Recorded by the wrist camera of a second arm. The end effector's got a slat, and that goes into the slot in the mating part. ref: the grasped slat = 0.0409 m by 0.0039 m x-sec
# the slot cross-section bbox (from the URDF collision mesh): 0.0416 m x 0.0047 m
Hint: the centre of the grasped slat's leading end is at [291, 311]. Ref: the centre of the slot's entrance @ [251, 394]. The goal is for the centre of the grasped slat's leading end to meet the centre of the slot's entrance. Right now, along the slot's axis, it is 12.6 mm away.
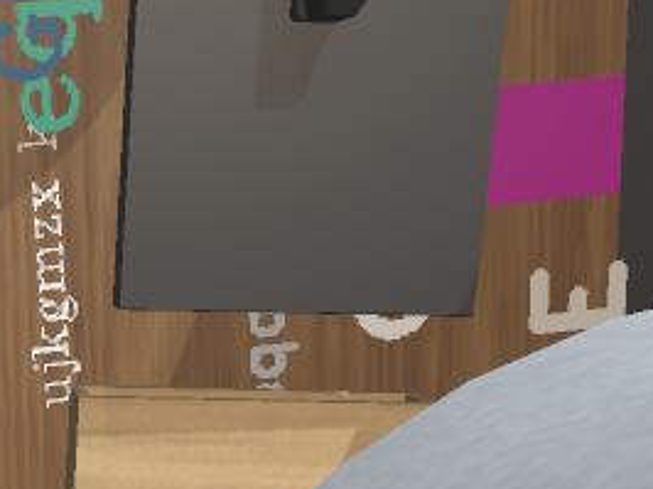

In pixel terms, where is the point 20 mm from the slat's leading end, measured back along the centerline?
[306, 133]

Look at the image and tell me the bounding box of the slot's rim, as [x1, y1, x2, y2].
[87, 387, 420, 401]

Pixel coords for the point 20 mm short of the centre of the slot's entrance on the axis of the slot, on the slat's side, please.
[264, 237]

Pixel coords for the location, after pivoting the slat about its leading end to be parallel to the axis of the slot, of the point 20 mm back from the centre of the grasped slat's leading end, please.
[307, 133]

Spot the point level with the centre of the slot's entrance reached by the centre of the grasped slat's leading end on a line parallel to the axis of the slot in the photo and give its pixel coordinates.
[282, 418]

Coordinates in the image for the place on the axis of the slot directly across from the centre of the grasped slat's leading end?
[259, 296]

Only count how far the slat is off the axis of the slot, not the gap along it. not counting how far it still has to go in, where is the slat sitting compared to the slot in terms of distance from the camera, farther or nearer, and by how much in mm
nearer, 14.3 mm

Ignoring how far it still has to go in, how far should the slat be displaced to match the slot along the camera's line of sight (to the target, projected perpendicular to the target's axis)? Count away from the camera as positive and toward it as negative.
+14.3 mm

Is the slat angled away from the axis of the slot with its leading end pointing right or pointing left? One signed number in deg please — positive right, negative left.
0

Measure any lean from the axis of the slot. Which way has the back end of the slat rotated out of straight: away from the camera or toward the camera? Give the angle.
Away from the camera, 2°
